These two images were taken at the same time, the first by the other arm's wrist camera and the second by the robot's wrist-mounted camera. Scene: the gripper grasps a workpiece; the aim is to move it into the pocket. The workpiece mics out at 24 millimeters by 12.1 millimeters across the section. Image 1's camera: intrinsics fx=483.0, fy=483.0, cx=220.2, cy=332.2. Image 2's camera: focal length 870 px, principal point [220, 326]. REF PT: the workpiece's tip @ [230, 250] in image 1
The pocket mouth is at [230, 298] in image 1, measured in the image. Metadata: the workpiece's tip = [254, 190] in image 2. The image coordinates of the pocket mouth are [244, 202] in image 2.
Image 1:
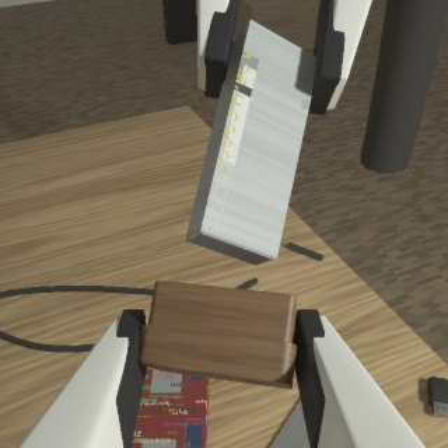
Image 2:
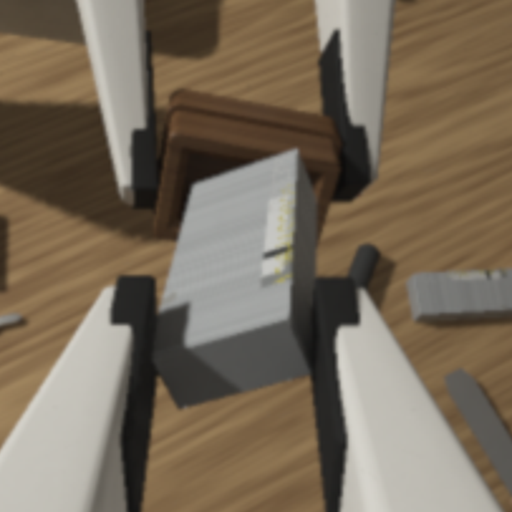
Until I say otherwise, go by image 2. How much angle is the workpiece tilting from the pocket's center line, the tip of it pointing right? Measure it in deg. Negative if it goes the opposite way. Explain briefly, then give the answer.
Tip at [254, 190]
50 mm back along its center line: [237, 316]
If it were straight, that would be at [259, 320]
The difference has a component of 21.5 px left
At about 5.82 px/mm, that's 21.5 / 5.82 = 3.7 mm
Its tail end leans asin(3.7 / 50) = 4° that way, so its tip points right
Answer: 4

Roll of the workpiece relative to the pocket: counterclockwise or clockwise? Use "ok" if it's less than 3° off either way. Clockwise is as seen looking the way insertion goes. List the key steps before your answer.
Across its tip, its midline runs from [207, 206] to [304, 173]
Matched to the pocket, that would run from [203, 179] to [305, 201]
So it's rolled about 33° counterclockwise
Answer: counterclockwise

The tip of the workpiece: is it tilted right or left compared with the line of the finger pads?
right

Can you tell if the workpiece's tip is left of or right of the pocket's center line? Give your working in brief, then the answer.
Tip at [254, 190], pocket at [244, 202]
Gap along the axis ≈ 11.9 mm
Pushed straight in, it lands at [254, 166]
Its miss has a component of 10.4 px right
Scale that way ≈ 4.29 px/mm
Offset = 10.4 / 4.29 = 2.4 mm
Answer: right

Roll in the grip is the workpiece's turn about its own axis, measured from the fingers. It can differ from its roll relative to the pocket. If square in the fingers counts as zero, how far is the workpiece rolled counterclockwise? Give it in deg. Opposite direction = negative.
22

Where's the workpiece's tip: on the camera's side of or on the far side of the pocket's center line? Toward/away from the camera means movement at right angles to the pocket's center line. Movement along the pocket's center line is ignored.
camera's side
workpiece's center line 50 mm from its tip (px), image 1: [266, 92]
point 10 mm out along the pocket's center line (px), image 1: [234, 266]
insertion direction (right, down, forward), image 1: [-0.14, 0.98, -0.14]
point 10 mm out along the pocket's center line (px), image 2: [244, 222]
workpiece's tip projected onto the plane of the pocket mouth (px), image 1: [224, 290]

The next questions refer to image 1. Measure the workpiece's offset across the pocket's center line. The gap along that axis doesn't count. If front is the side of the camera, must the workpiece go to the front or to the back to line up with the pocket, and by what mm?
To the back, 9.1 mm.

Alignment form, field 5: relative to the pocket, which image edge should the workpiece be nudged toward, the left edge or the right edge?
Right edge

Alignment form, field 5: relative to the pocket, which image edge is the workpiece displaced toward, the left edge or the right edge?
Left edge
